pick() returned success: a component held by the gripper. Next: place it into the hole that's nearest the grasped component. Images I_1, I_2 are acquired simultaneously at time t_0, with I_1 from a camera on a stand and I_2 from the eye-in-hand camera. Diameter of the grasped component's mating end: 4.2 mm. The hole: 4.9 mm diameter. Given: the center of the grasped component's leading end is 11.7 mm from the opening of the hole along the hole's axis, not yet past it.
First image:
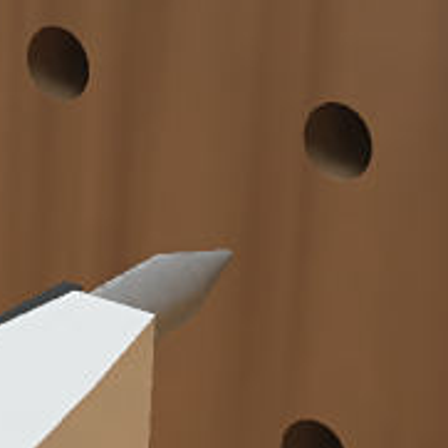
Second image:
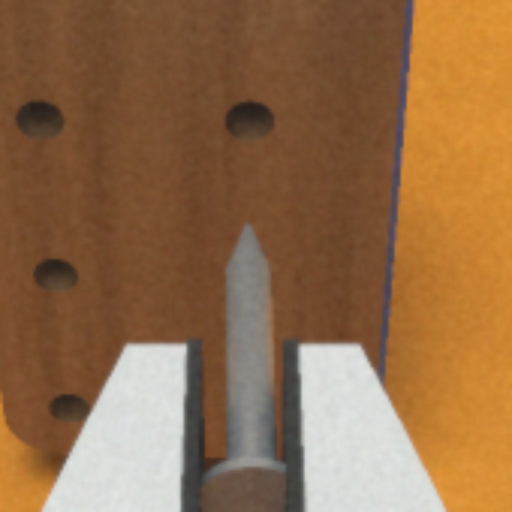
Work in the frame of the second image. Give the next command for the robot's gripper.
Shift the component 4 mm toward the camera. Then guide it straight in.

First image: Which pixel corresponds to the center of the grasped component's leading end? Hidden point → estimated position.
x=228, y=255

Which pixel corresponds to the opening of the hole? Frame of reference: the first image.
x=337, y=142

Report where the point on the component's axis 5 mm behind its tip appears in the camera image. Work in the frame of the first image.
x=182, y=282

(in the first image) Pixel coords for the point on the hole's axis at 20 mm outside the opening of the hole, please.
x=150, y=234

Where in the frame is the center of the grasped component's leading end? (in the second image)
x=247, y=227

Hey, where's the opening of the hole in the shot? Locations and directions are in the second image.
x=249, y=121

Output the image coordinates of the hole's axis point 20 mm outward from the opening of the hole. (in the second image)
x=245, y=254

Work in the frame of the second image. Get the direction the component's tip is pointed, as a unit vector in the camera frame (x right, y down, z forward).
[0.05, -0.68, 0.73]

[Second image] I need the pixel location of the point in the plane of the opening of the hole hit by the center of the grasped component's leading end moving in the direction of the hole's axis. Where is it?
x=249, y=151

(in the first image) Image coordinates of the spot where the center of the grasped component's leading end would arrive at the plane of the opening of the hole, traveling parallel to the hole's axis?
x=333, y=200

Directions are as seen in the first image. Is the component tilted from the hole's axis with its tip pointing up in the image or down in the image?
up

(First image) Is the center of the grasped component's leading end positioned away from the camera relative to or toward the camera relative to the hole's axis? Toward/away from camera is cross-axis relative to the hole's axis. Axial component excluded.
away

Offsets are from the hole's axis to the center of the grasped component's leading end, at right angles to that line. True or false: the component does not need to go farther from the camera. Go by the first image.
True
